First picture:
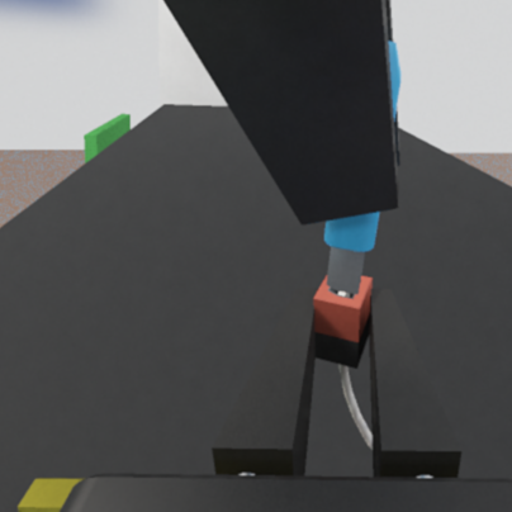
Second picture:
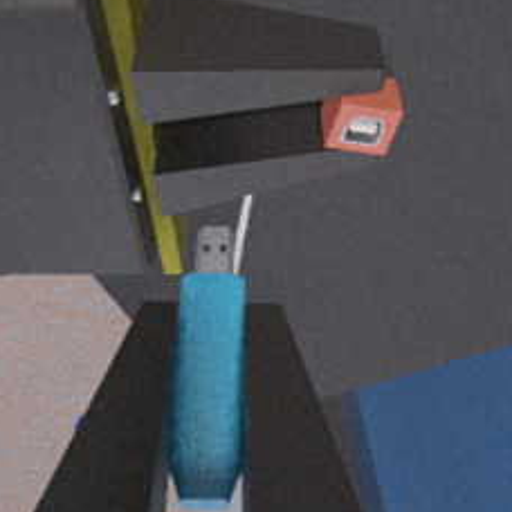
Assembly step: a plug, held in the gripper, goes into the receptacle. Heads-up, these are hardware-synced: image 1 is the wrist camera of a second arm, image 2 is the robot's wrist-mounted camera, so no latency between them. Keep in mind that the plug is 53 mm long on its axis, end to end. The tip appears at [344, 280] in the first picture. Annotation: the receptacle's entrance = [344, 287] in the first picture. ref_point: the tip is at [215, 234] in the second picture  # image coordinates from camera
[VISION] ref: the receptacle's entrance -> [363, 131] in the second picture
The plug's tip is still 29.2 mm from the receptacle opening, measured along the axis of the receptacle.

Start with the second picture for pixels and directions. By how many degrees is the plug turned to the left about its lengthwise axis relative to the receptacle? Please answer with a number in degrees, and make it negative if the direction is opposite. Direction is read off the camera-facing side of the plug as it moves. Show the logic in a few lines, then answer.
Across its tip, its midline runs from [197, 234] to [233, 235]
Matched to the receptacle, that would run from [197, 232] to [233, 237]
So it's rolled about 10° to the left
So: 10
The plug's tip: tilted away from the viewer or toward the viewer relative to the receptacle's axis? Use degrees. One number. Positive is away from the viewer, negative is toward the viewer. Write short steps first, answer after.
If it were straight, the plug would be seen about 52° from end-on
It's seen about 57° from end-on
Its back end leans 57 - 52 = 5° away from the viewer, so its tip points toward the viewer
So: -5
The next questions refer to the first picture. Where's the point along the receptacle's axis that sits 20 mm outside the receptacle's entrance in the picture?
[345, 232]
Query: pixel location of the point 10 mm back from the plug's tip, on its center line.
[349, 242]
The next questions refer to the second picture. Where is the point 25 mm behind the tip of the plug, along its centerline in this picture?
[210, 345]
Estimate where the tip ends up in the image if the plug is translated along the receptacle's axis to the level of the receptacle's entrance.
[218, 140]
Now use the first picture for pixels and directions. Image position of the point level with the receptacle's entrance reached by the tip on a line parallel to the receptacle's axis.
[341, 382]
